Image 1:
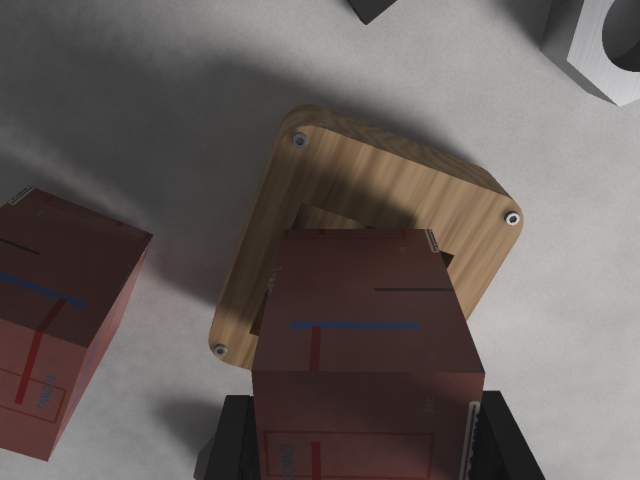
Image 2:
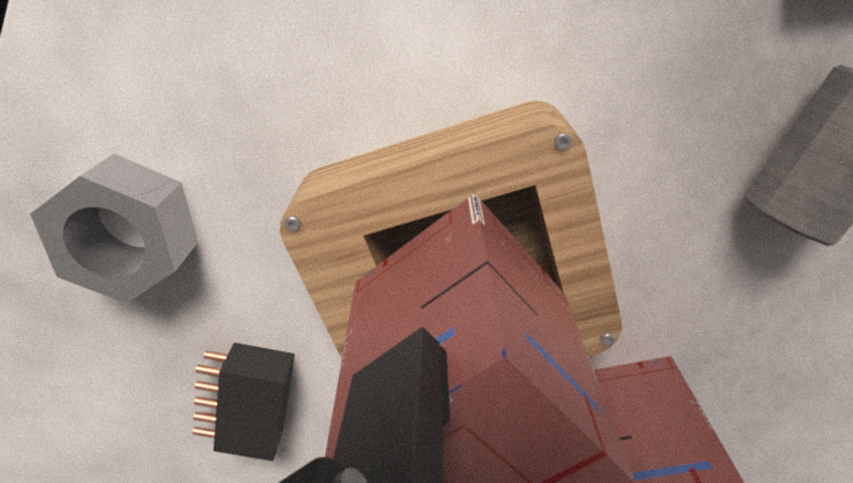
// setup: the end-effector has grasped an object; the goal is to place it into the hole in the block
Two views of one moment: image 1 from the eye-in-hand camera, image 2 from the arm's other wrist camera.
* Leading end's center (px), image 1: (355, 292)
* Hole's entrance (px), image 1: (348, 295)
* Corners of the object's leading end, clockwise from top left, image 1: (282, 229), (431, 228), (421, 350), (288, 348)
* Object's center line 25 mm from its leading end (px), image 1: (357, 339)
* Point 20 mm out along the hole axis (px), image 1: (352, 332)
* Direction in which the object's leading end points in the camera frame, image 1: [0.04, -0.44, 0.90]
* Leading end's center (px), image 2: (461, 288)
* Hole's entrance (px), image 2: (472, 283)
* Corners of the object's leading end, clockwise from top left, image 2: (355, 281), (474, 192), (565, 295), (450, 367)
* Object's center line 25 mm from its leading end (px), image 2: (467, 343)
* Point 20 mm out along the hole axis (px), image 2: (476, 322)
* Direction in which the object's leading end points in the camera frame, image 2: [-0.01, -0.51, 0.86]
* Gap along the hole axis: 2.5 mm
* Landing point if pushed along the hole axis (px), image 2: (460, 284)
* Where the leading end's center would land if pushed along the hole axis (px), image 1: (354, 288)

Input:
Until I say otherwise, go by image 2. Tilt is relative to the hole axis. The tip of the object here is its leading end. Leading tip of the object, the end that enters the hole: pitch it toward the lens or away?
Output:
Away

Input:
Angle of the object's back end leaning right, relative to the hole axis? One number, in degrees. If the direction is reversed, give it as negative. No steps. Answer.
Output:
0.9

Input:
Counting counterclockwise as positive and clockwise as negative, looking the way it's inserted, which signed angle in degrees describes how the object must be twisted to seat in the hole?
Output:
-22.1°
